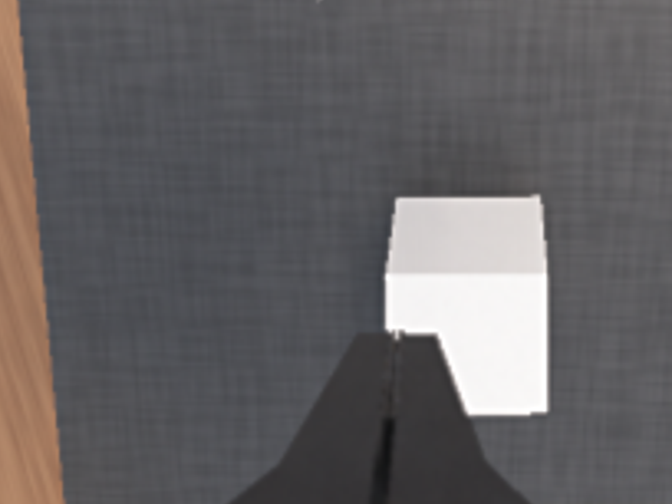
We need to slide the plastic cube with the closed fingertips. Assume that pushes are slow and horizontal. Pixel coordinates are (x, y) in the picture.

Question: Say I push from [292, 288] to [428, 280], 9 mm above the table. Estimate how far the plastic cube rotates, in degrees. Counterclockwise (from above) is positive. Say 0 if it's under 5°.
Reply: 0
